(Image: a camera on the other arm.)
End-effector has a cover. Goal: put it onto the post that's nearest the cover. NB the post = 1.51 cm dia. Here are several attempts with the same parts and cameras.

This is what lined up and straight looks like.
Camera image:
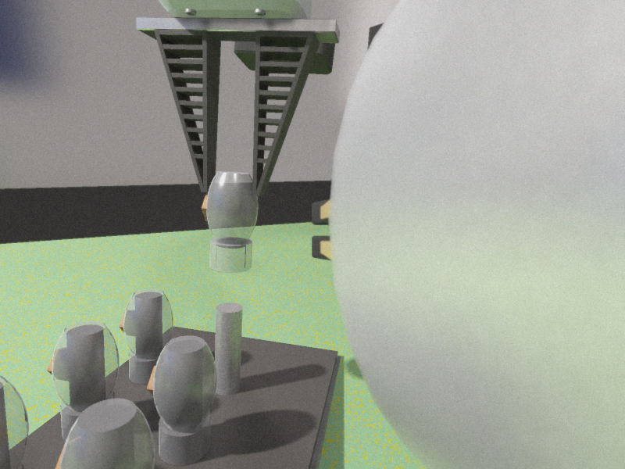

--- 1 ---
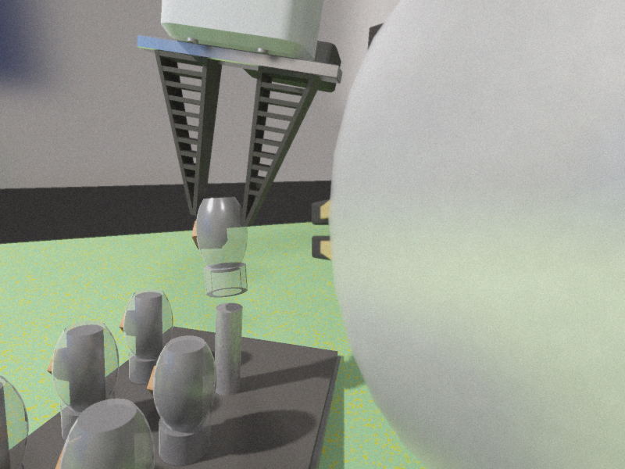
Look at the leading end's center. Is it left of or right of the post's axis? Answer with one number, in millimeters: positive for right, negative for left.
-1.5
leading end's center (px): (227, 292)
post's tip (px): (229, 307)
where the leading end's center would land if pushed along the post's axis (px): (226, 309)

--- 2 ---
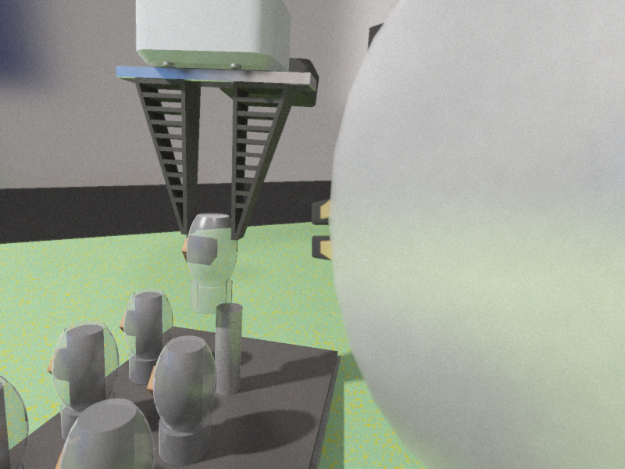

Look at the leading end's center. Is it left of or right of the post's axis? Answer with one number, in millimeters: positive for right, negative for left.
-10.1
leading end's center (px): (211, 306)
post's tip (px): (229, 307)
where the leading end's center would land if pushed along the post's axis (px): (211, 306)

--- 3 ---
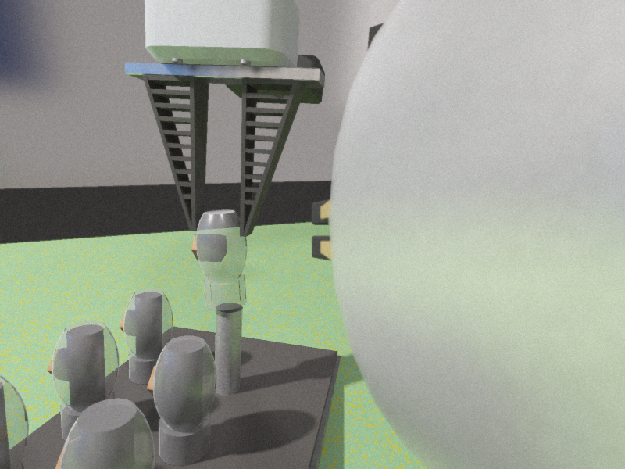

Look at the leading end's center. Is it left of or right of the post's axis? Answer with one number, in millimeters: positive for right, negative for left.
-1.8
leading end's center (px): (226, 303)
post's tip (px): (229, 307)
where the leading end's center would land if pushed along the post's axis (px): (226, 307)

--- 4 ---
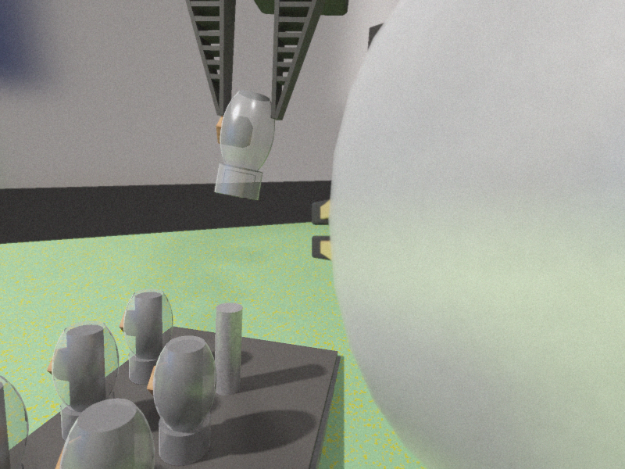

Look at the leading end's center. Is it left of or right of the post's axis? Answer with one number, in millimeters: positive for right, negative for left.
1.9
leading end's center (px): (236, 196)
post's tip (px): (229, 307)
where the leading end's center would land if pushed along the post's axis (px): (232, 311)

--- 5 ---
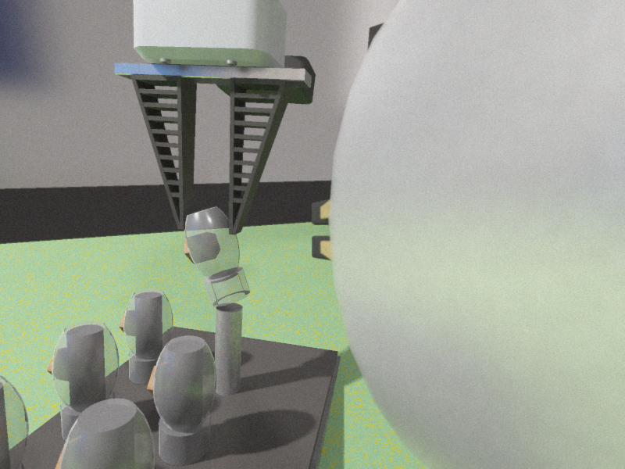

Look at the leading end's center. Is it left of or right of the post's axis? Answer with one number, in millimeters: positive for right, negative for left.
1.0
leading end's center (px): (231, 298)
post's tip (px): (229, 307)
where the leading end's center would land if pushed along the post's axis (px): (231, 306)

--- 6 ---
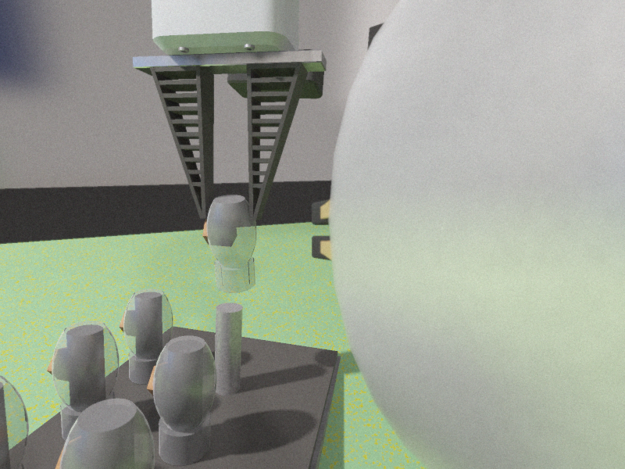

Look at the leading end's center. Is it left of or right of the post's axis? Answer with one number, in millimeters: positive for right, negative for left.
3.5
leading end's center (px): (236, 283)
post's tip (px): (229, 307)
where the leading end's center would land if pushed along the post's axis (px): (235, 300)

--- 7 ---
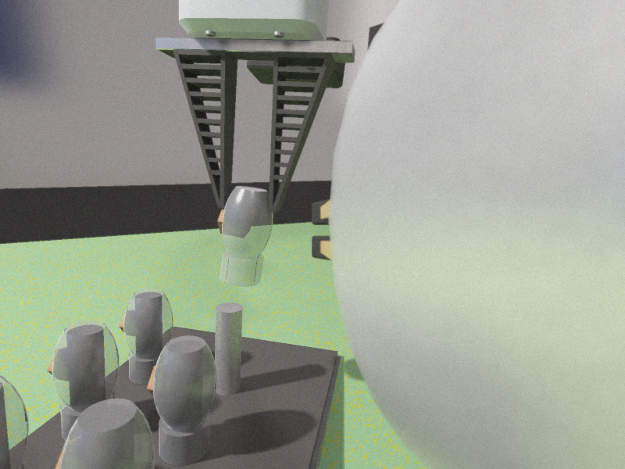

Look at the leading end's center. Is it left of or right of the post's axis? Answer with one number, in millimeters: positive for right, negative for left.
5.6
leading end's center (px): (240, 279)
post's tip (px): (229, 307)
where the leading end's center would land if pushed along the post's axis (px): (239, 306)
